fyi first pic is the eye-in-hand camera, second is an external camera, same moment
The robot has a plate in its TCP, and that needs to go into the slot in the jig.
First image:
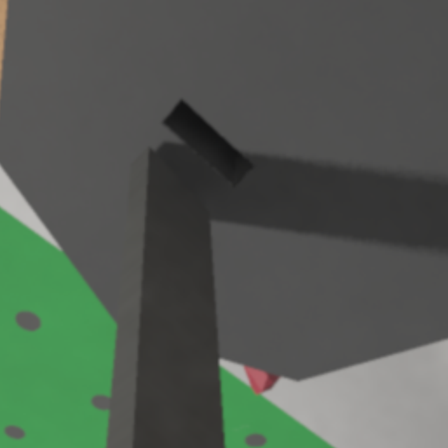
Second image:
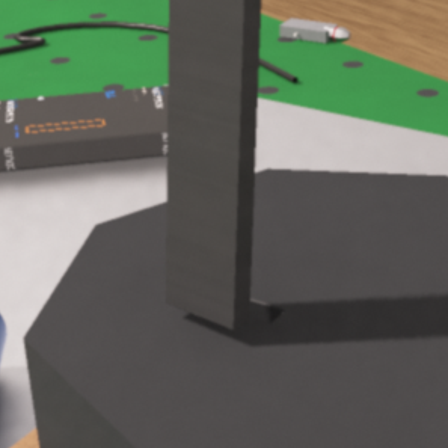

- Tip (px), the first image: (171, 187)
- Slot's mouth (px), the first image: (209, 144)
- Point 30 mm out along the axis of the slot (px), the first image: (198, 244)
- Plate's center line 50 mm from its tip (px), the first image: (170, 353)
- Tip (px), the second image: (206, 312)
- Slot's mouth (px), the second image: (238, 304)
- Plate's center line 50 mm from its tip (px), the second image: (213, 51)
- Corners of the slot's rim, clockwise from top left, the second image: (193, 299), (209, 287), (285, 309), (270, 322)
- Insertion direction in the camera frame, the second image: [0.03, 0.89, 0.46]
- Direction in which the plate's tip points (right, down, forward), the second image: [-0.04, 0.93, 0.36]
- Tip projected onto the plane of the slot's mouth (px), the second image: (207, 326)
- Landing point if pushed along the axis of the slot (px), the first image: (172, 178)

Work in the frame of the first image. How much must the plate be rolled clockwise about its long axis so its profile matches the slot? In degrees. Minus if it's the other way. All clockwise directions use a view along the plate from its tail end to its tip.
-7

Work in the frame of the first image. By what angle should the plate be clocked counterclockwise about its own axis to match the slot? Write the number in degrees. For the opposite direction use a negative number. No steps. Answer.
7

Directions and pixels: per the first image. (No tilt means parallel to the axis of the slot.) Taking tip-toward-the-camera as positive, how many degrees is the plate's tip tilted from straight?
-6 degrees

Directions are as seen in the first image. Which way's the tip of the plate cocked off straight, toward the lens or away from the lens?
Away

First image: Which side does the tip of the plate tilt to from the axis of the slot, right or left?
Left

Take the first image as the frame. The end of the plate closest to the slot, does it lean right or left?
It leans left.

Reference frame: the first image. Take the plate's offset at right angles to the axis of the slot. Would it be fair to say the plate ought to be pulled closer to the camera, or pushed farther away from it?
pulled

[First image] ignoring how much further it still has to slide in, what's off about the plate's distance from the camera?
it's too far
